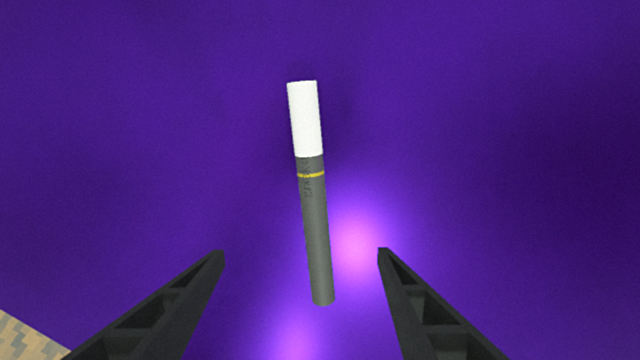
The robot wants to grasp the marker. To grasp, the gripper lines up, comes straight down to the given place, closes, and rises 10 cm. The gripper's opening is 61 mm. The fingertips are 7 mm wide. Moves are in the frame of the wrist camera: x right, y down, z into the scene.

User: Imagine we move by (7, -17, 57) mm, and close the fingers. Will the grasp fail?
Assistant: Yes
